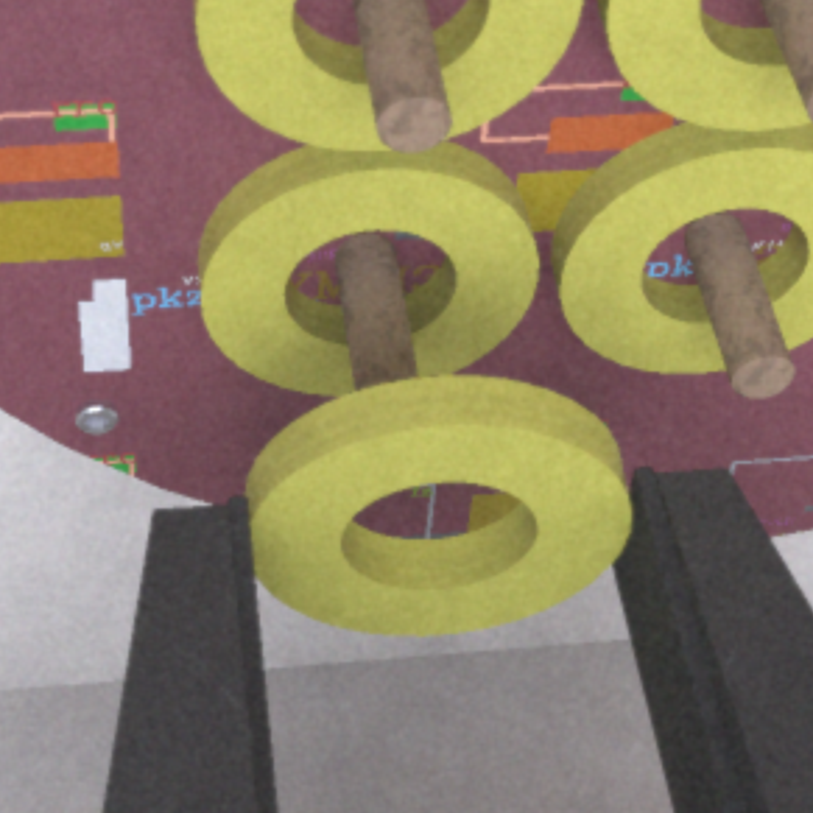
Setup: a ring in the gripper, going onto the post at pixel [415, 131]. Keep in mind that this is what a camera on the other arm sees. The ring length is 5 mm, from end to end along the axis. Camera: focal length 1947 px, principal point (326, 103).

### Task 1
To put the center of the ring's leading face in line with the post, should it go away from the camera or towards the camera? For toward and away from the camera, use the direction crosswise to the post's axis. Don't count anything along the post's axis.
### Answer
towards

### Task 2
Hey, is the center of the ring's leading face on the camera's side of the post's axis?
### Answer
no

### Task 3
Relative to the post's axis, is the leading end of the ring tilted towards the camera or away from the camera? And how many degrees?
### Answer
towards, 1°

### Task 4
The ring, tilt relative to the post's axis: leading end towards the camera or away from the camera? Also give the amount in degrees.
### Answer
towards, 1°

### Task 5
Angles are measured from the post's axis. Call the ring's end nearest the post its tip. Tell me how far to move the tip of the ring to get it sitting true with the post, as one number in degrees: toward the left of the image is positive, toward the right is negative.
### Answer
3°

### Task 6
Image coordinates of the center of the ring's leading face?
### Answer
(433, 487)

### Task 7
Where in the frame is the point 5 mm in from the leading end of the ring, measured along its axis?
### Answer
(438, 534)

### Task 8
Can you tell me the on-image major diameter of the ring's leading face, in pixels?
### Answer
377 px

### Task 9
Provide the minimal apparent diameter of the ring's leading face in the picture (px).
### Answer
211 px

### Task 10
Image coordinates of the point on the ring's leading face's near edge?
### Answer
(410, 376)

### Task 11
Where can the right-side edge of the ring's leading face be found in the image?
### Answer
(621, 461)

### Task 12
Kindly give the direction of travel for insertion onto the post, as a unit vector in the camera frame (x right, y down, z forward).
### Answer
[-0.11, -0.68, 0.72]

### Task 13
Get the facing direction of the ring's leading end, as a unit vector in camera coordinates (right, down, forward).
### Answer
[-0.06, -0.71, 0.70]

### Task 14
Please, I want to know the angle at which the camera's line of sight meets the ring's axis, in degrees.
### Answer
57°

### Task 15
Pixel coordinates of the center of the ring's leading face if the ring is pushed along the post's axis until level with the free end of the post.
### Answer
(416, 394)
